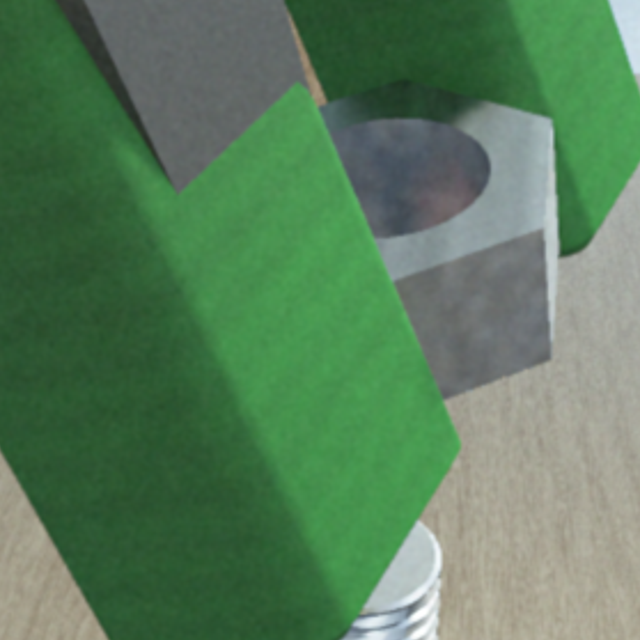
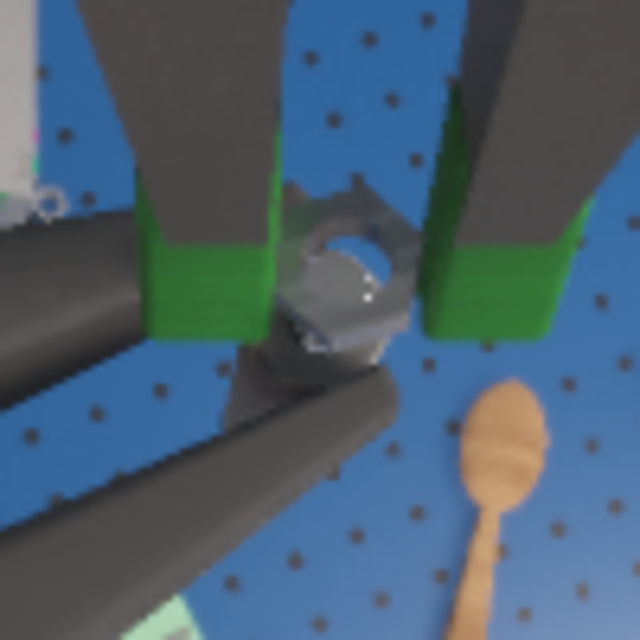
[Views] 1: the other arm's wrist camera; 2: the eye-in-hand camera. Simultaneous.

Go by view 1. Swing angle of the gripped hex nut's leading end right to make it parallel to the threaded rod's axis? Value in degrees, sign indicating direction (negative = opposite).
-8
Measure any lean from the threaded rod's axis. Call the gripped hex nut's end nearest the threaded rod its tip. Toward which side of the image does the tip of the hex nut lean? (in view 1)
Right
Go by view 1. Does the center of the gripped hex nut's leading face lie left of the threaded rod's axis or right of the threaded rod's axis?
right
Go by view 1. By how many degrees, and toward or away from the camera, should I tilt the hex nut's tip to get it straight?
4 degrees, toward the camera.
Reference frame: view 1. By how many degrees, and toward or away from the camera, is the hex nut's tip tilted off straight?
4 degrees, away from the camera.
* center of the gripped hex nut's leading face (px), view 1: (401, 311)
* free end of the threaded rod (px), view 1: (360, 553)
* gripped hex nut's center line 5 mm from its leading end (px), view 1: (384, 178)
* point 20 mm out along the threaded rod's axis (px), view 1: (372, 33)
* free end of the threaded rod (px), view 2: (334, 288)
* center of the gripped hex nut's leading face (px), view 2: (348, 280)
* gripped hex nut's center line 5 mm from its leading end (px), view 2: (346, 260)
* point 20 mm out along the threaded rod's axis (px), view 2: (360, 238)
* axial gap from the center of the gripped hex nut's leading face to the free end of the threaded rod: 10.8 mm
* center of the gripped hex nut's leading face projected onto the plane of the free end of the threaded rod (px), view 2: (335, 303)
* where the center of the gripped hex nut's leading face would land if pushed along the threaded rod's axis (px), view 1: (391, 562)
